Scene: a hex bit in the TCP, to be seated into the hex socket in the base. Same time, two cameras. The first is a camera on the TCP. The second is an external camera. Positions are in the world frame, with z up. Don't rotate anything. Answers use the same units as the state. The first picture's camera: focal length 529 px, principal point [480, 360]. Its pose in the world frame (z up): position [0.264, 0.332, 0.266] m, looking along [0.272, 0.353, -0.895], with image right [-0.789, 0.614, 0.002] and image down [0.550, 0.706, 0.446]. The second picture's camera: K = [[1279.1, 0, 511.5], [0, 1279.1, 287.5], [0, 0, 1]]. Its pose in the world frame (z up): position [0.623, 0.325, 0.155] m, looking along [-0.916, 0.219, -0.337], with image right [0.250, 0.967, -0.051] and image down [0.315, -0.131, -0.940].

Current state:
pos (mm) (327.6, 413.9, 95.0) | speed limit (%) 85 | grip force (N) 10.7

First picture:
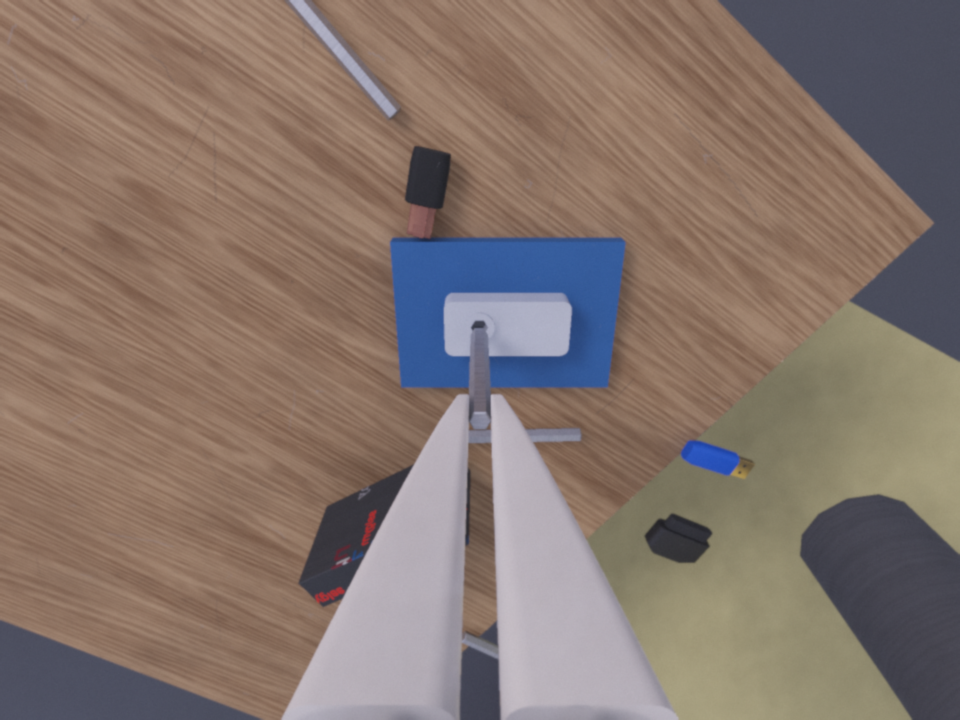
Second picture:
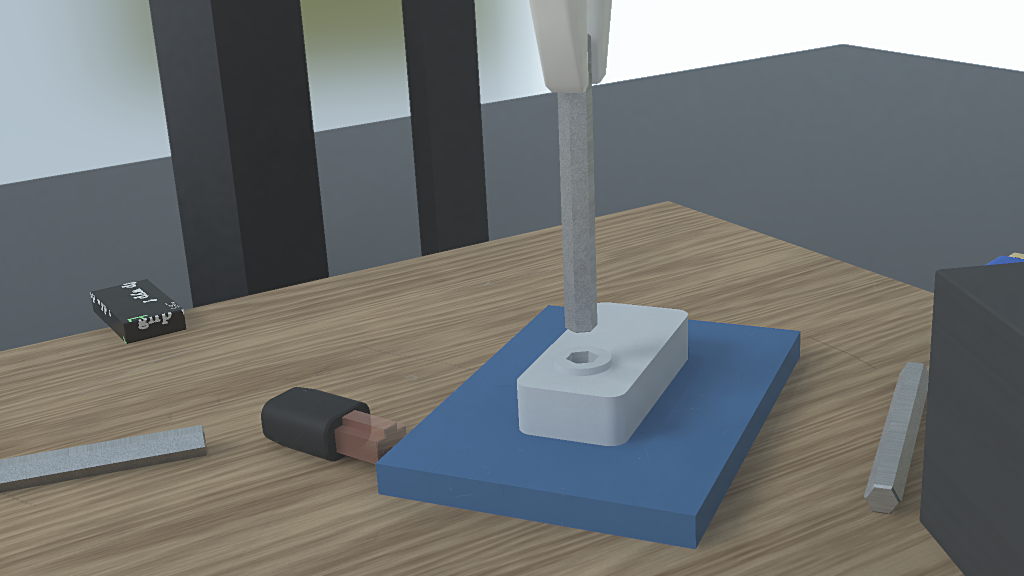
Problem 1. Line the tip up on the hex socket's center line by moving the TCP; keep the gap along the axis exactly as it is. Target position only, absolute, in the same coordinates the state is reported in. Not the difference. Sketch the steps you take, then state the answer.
Now at (327.6, 413.9, 95.0)
Move by (-0.1, 0.0, 0.0)
x: 327.6 - 0.1 = 327.5
y: 413.9 + 0.0 = 413.9
z: 95.0 + 0.0 = 95.0
Answer: (327.5, 413.9, 95.0)

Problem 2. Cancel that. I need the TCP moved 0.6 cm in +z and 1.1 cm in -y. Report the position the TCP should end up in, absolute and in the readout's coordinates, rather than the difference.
(327.6, 402.9, 101.0)
